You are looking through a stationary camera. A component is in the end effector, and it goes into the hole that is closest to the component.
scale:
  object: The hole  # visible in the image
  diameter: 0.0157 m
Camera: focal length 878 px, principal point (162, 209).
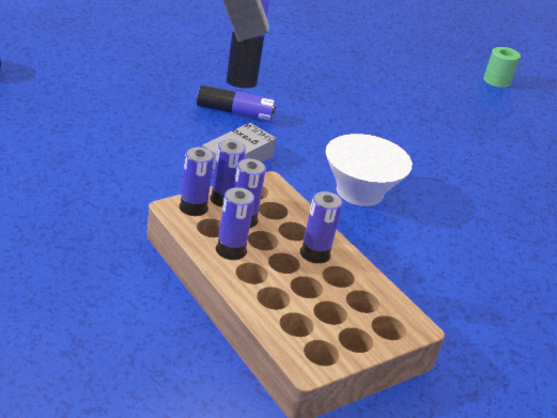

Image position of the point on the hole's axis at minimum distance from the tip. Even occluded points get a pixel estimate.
(231, 82)
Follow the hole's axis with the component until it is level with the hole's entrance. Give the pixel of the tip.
(220, 228)
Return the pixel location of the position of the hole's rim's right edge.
(227, 230)
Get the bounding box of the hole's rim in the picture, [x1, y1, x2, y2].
[196, 218, 227, 237]
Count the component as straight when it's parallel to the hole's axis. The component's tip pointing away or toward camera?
toward
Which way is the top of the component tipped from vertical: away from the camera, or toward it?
away
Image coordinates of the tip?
(241, 83)
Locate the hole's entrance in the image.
(211, 227)
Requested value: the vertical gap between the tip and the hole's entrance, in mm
85
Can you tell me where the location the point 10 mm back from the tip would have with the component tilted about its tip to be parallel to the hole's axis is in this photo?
(244, 63)
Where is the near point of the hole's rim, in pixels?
(210, 237)
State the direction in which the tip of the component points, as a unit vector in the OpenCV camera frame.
[-0.09, 0.87, 0.48]
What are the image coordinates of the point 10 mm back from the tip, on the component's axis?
(244, 62)
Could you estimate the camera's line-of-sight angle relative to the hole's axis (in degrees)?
52
